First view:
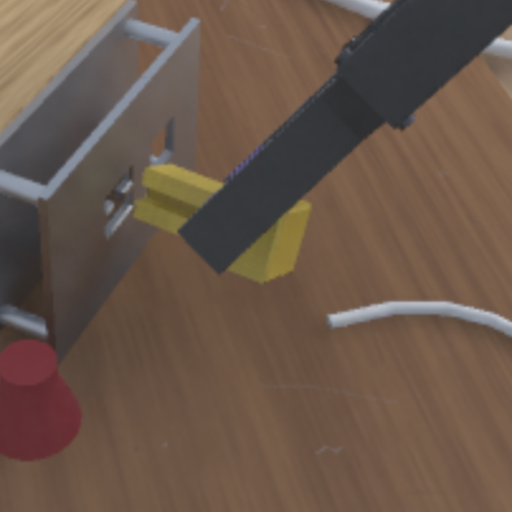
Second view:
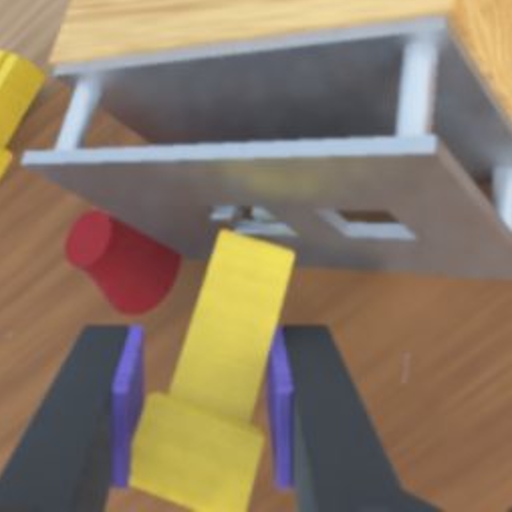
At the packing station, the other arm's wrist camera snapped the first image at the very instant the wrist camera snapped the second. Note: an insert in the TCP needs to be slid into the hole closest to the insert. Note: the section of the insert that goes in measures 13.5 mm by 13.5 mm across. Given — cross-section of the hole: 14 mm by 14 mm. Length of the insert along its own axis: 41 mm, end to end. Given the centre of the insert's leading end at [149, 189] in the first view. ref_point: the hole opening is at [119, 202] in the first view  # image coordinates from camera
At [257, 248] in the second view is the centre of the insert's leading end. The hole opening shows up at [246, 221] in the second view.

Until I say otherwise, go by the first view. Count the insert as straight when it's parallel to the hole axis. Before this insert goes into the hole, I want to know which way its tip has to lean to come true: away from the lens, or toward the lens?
Toward the lens

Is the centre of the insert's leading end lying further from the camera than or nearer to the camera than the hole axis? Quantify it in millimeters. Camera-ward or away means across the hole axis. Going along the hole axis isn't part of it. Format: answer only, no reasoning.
1.8 mm further

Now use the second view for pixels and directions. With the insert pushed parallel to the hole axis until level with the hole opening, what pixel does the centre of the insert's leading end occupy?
[263, 216]

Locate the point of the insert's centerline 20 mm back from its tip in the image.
[224, 361]

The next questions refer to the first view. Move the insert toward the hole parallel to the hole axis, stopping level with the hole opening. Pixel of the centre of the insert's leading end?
[129, 182]

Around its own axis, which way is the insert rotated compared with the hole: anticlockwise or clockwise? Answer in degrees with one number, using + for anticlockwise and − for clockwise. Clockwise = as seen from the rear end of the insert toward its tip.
-32

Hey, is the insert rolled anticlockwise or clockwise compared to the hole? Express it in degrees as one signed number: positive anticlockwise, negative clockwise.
-32
